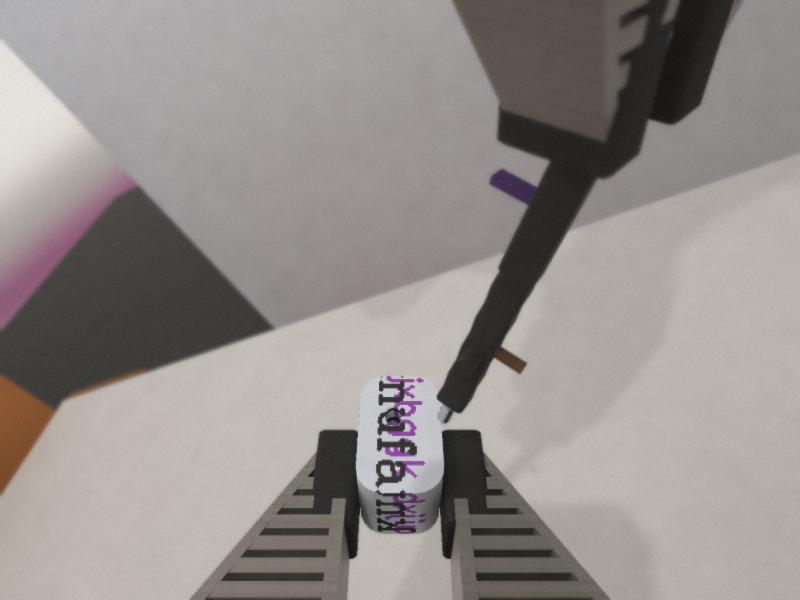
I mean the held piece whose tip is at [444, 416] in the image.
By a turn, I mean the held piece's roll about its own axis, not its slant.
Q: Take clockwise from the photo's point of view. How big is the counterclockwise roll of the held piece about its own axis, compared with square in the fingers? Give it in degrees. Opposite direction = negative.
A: 9.7
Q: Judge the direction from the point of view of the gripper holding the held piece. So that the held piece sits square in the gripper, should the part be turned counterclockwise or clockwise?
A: clockwise
